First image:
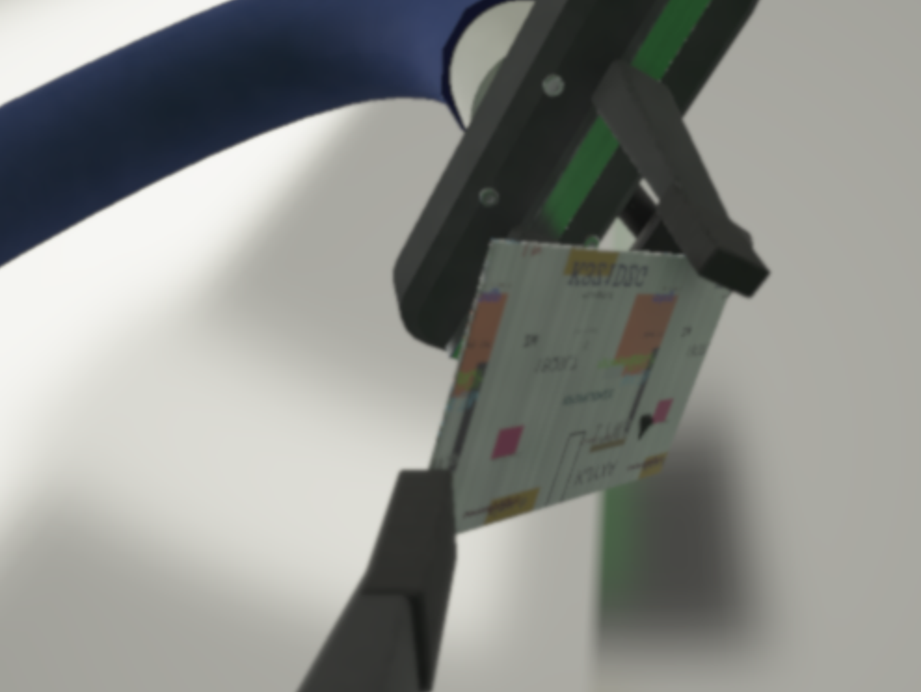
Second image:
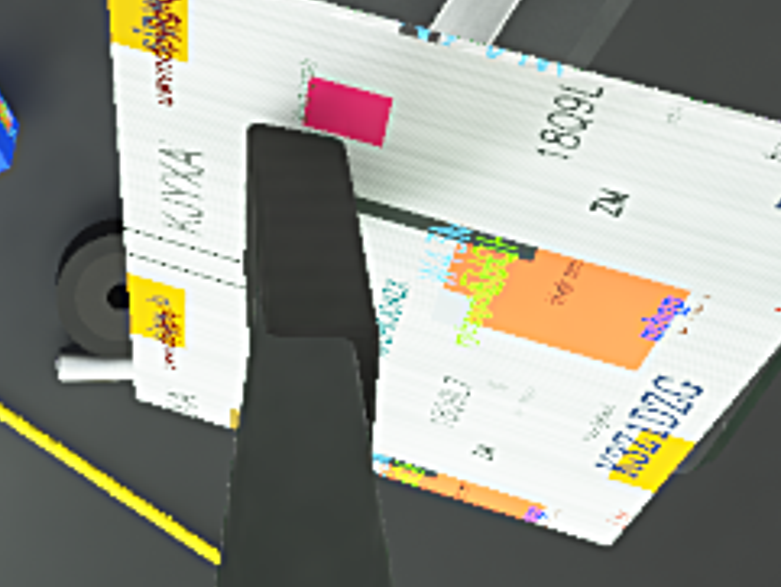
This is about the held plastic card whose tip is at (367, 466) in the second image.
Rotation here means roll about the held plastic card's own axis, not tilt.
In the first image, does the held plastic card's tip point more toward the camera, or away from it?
toward
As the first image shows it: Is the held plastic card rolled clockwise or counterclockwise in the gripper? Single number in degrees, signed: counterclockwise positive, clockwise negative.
18
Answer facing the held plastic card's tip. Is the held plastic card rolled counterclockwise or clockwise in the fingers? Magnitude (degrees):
18° counterclockwise
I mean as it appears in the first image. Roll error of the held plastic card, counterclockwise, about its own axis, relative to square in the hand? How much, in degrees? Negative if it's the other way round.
18
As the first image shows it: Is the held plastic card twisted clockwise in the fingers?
no
